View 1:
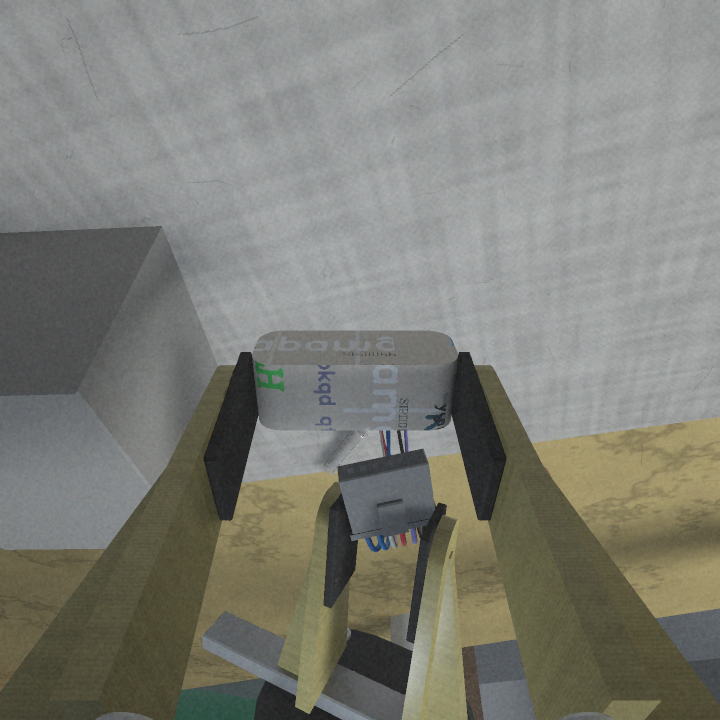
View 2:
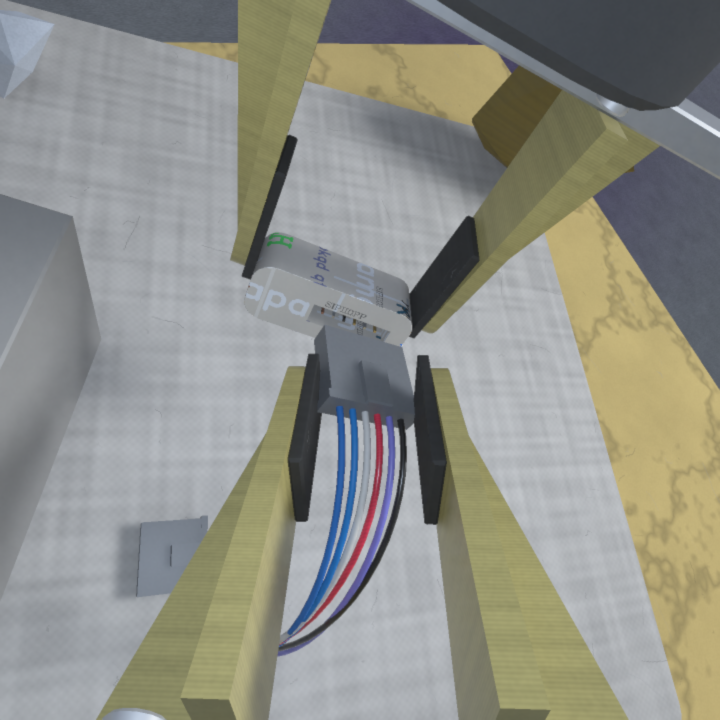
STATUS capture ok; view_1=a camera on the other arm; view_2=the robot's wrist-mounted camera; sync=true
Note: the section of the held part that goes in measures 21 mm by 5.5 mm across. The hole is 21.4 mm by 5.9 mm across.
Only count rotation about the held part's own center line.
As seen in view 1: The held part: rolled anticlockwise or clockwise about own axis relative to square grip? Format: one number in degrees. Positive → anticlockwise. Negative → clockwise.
30
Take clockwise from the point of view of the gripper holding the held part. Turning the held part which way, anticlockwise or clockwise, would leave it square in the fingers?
Anticlockwise
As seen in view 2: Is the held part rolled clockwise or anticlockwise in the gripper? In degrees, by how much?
30° clockwise
